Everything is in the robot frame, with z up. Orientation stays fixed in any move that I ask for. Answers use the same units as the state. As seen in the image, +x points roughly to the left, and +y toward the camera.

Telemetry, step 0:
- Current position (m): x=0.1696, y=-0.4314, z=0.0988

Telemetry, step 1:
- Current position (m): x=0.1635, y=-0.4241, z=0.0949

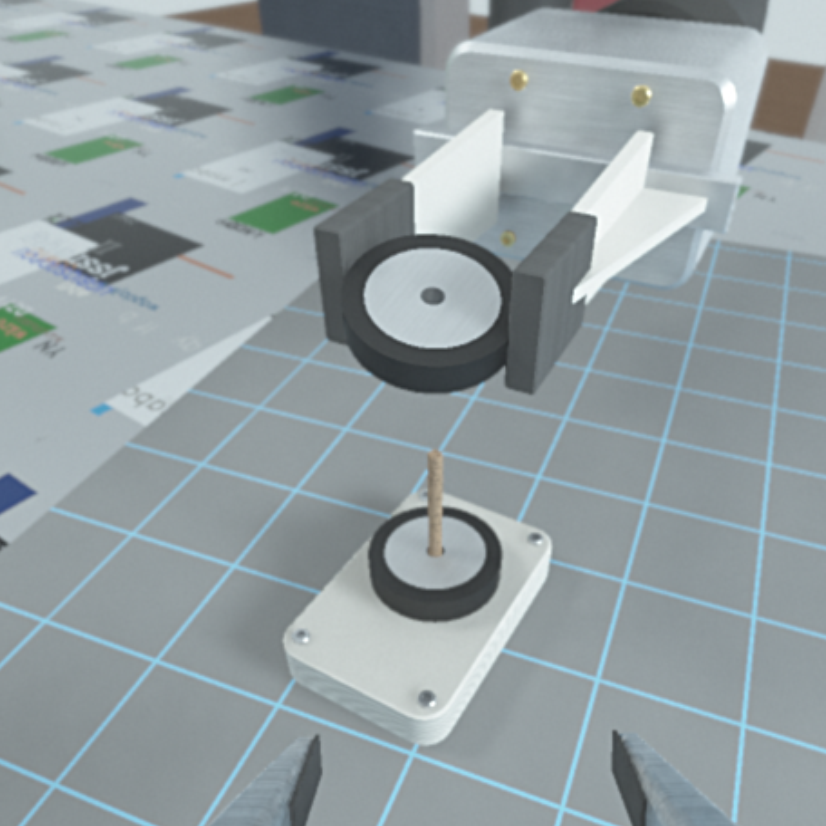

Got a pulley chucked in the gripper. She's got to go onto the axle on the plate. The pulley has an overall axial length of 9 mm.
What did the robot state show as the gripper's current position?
x=0.1635, y=-0.4241, z=0.0949
